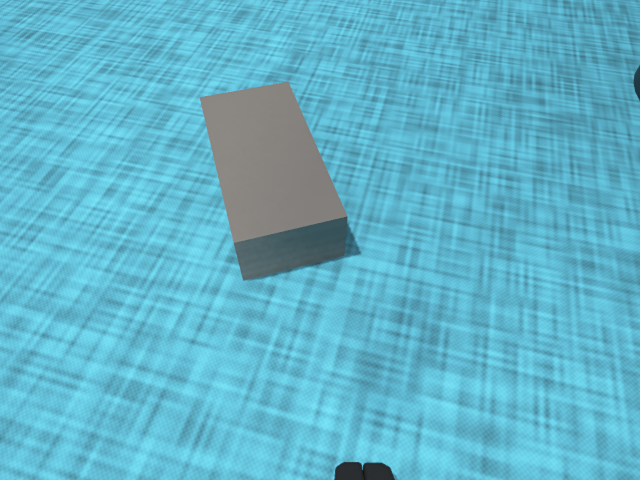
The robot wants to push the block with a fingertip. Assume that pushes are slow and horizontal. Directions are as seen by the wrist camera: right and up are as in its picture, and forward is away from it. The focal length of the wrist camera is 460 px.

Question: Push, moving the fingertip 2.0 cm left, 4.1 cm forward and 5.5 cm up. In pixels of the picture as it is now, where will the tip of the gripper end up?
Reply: (289, 241)

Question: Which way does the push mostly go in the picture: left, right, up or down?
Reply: up

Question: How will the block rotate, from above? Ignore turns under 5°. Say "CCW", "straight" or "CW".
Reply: straight

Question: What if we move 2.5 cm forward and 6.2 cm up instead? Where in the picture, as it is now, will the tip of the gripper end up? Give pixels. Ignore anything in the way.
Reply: (354, 216)
